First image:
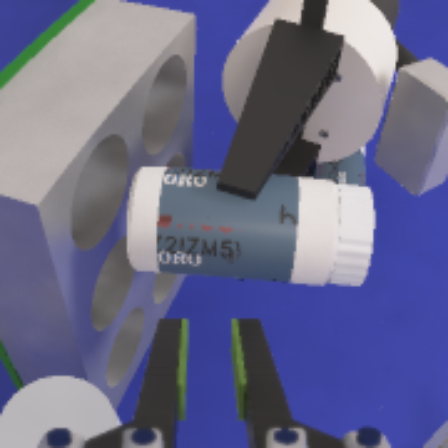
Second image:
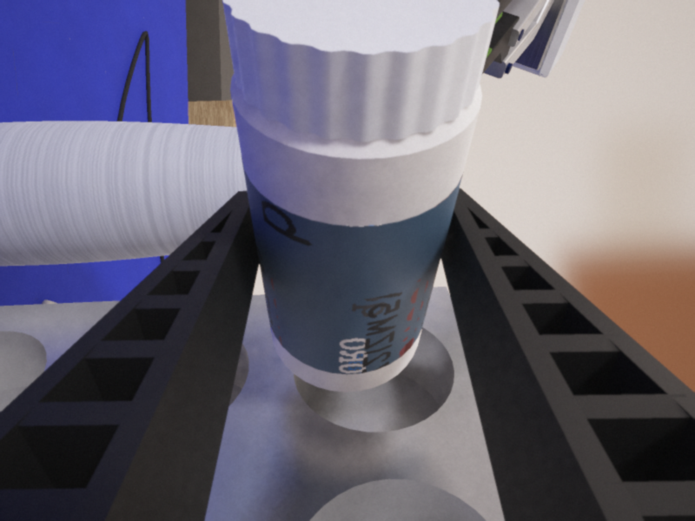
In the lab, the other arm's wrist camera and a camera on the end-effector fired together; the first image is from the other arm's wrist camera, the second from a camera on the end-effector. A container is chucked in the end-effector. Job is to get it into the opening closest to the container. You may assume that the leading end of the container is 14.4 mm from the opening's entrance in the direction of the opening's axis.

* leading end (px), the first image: (135, 218)
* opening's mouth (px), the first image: (101, 192)
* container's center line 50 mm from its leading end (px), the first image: (267, 227)
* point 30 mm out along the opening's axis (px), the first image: (174, 215)
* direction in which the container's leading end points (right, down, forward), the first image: [-0.99, -0.08, 0.06]
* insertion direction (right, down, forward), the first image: [-0.92, -0.34, 0.17]
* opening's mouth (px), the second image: (373, 365)
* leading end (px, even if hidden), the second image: (345, 326)
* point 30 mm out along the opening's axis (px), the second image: (374, 280)
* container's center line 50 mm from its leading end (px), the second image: (351, 187)
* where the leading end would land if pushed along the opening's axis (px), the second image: (346, 364)
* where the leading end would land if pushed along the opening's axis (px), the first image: (102, 207)
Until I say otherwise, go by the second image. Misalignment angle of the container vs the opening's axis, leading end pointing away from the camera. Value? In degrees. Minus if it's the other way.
16
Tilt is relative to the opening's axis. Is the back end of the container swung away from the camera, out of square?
No
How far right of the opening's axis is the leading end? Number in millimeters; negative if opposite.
-7.7
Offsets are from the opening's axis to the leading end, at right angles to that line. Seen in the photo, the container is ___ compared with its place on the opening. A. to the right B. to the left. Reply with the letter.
B
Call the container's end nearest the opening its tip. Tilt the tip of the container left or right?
Right
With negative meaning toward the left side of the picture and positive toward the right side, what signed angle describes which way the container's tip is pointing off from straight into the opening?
-3°
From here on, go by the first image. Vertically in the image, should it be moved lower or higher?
Higher
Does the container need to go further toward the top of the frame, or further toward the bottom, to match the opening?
Further toward the top
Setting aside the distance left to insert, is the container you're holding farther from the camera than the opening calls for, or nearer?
Farther
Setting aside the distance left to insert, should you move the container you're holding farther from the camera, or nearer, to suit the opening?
Nearer
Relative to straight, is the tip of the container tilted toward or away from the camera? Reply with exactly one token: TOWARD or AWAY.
TOWARD
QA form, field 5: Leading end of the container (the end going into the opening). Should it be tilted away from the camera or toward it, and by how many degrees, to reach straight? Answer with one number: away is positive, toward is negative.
9°
